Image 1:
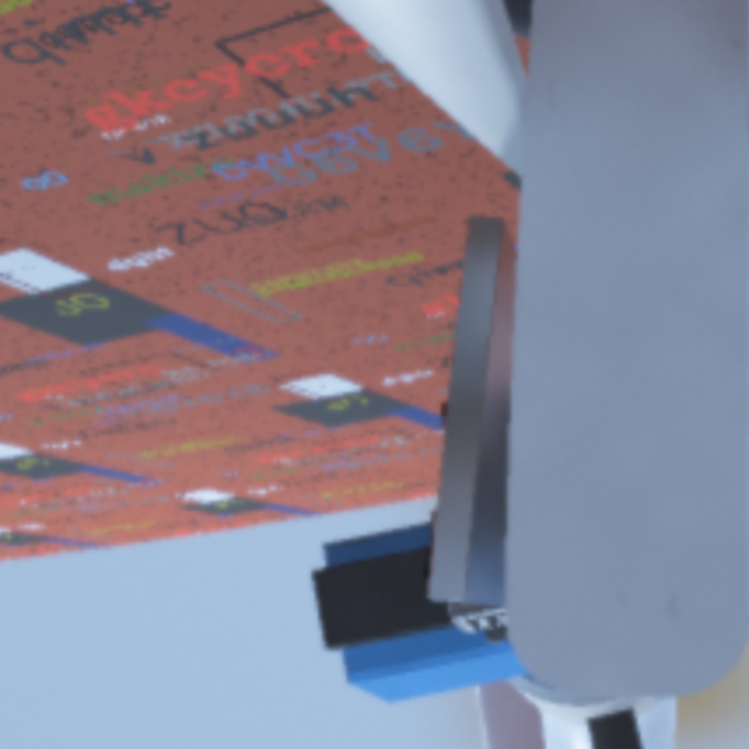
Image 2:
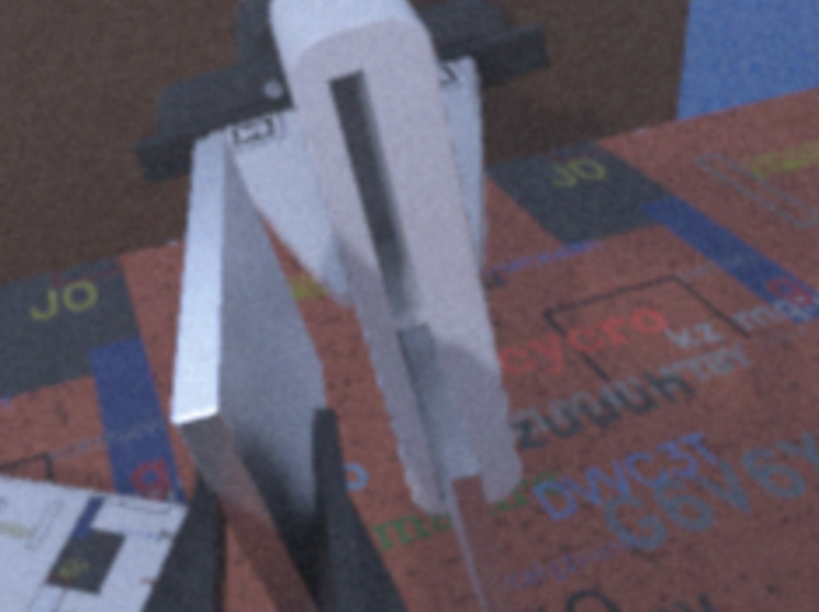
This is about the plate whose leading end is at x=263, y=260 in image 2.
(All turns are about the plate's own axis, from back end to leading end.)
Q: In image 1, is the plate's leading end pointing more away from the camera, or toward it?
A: toward
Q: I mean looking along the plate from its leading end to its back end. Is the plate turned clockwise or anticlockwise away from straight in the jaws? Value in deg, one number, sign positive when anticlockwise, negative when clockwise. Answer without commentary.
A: -18
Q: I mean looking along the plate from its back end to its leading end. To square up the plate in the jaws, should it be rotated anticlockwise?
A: no
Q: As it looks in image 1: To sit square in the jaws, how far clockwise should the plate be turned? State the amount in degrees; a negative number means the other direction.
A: -18
